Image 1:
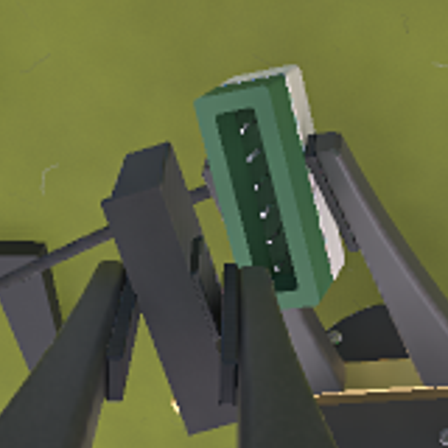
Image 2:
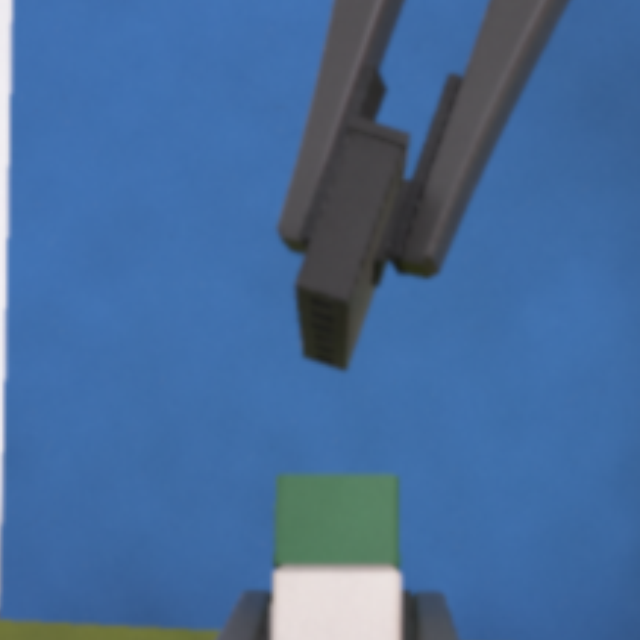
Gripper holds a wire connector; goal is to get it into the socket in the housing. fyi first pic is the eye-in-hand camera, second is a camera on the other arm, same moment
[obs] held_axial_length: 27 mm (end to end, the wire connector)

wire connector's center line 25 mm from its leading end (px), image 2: (372, 195)
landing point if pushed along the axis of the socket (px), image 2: (319, 517)
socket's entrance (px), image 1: (257, 203)
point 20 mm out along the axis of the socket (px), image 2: (343, 390)
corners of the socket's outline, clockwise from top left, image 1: (214, 114), (254, 106), (299, 290), (260, 294)
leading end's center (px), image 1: (183, 248)

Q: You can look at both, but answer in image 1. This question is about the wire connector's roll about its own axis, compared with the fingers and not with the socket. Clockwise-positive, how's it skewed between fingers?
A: -20°
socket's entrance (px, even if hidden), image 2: (342, 514)
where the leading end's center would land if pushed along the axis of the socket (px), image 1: (238, 196)
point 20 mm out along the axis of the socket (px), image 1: (224, 236)
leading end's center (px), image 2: (323, 333)

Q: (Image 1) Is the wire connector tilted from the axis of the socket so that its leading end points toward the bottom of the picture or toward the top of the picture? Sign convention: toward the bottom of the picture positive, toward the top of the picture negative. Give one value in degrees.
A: 0

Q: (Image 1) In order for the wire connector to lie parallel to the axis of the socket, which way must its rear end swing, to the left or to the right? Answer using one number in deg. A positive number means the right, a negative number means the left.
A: -19

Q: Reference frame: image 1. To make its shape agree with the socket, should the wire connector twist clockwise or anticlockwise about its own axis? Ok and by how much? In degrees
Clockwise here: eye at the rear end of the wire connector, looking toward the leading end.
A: clockwise, 3 deg
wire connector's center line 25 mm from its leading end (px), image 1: (175, 309)

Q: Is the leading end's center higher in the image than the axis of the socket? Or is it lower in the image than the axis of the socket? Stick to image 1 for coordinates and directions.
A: higher

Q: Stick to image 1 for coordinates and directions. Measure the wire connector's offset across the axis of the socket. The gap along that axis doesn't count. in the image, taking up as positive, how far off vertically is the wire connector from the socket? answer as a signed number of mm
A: +1.1 mm
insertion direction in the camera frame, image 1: [0.34, -0.28, 0.90]

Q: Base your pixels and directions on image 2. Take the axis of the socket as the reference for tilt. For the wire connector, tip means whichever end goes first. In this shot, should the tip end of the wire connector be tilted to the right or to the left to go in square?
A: It should be tilted to the right.

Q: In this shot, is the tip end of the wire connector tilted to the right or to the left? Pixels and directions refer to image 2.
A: It's tilted to the left.
